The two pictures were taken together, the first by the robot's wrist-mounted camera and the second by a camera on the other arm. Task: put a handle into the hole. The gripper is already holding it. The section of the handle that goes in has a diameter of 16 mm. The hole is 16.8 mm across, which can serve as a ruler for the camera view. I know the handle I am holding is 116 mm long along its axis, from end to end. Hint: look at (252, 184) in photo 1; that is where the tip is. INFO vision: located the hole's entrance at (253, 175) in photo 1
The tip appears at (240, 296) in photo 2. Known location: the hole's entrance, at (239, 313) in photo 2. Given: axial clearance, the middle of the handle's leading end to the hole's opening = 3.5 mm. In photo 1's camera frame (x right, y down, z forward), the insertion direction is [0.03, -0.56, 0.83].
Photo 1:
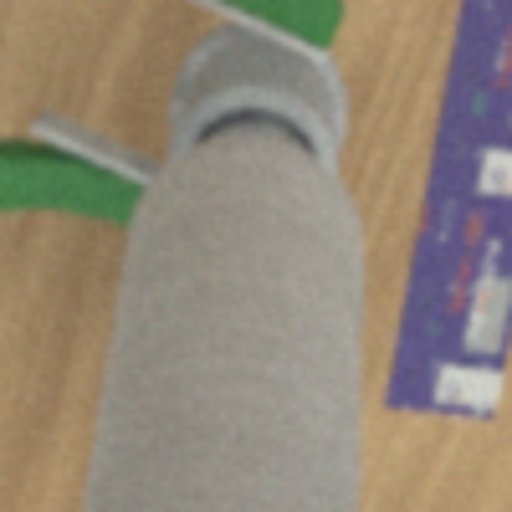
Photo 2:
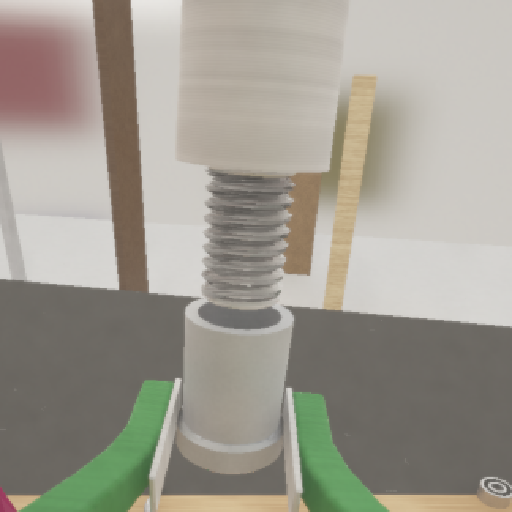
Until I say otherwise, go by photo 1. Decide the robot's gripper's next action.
It's lined up and straight, so guide it straight in.
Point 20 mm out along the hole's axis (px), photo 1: (247, 231)
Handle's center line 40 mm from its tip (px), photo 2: (261, 42)
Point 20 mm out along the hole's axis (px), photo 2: (248, 206)
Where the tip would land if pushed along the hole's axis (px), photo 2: (239, 313)
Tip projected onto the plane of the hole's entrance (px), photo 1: (253, 175)
